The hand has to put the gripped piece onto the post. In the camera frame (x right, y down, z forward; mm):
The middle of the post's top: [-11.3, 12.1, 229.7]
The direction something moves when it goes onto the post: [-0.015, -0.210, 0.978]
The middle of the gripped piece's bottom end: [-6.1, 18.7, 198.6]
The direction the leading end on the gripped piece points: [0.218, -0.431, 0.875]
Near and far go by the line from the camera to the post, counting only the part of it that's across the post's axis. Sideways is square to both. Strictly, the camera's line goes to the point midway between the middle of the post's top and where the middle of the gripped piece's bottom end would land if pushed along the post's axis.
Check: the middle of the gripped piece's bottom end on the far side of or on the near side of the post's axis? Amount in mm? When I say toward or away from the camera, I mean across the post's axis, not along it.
0 mm
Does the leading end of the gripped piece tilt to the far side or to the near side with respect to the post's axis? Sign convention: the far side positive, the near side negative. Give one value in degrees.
-15
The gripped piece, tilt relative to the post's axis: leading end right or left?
right
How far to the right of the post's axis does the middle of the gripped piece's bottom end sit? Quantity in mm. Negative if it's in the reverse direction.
5
